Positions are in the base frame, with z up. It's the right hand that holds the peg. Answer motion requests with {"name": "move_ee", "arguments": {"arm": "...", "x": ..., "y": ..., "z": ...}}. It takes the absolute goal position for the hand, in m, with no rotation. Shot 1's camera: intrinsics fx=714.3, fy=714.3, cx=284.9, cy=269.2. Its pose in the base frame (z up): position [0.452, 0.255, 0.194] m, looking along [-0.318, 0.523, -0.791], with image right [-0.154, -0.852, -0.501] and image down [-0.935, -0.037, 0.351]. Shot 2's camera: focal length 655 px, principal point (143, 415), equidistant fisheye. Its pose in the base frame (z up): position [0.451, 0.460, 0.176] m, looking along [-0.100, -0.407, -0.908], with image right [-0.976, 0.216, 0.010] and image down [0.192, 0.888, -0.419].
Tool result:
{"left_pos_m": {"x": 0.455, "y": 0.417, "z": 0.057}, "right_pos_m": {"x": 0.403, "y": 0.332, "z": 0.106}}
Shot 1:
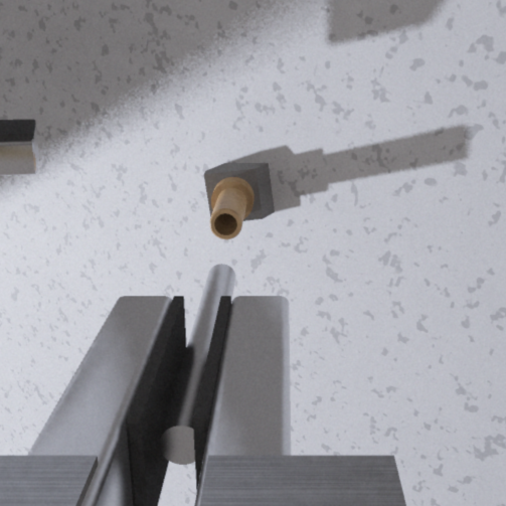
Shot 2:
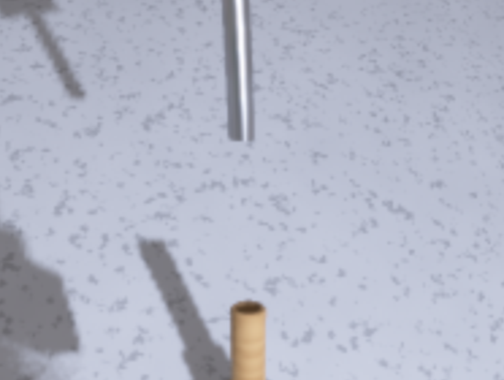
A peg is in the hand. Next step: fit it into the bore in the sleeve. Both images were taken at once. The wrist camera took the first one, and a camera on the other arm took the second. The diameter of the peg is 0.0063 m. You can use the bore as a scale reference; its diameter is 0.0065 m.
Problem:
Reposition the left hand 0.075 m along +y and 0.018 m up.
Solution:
{"name": "move_ee", "arguments": {"arm": "left", "x": 0.455, "y": 0.492, "z": 0.075}}
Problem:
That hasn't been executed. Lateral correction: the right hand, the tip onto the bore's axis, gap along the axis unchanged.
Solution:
{"name": "move_ee", "arguments": {"arm": "right", "x": 0.403, "y": 0.334, "z": 0.107}}
